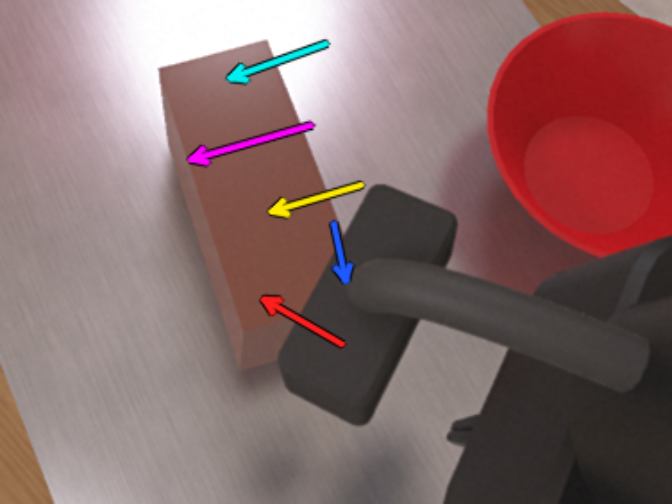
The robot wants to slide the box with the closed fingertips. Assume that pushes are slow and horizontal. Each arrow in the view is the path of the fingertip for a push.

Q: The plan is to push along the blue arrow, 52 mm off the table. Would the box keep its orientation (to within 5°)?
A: Yes
